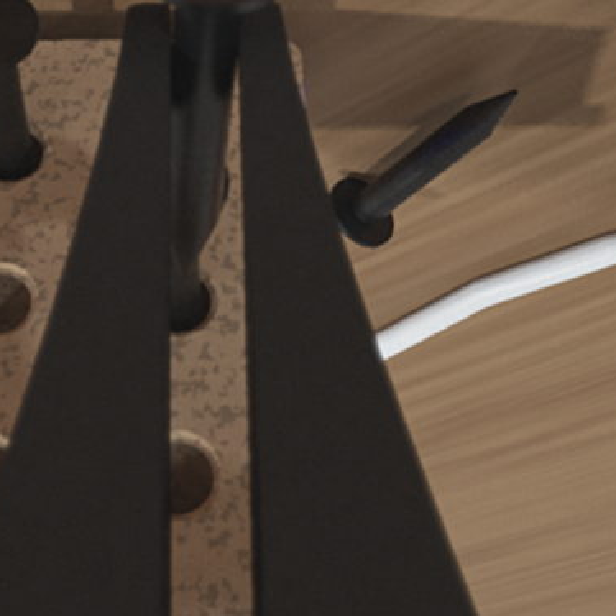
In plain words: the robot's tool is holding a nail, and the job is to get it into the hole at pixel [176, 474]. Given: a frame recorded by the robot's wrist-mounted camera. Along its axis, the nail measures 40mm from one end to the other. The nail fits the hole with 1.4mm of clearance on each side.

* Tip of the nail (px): (184, 273)
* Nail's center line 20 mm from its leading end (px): (197, 129)
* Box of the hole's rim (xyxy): [139, 438, 213, 511]
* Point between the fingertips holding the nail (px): (204, 19)
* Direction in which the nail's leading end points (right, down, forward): [-0.05, 0.78, 0.62]
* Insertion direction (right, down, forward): [0.03, 0.65, 0.76]
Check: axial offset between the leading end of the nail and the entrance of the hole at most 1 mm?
No
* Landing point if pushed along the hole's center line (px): (189, 409)
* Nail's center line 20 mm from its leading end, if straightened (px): (180, 160)
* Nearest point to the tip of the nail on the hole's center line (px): (168, 345)
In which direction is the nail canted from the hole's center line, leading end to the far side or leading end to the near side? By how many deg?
Near side, 11 degrees
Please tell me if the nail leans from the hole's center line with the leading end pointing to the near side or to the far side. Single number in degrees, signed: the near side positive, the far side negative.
11
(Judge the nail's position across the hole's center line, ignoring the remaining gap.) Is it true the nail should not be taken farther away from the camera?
Yes
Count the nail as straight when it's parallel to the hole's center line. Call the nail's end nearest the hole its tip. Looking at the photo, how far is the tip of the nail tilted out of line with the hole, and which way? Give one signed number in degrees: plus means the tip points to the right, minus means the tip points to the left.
-5°
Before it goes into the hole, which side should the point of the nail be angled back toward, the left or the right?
It should be angled back toward the right.
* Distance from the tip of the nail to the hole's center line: 8 mm
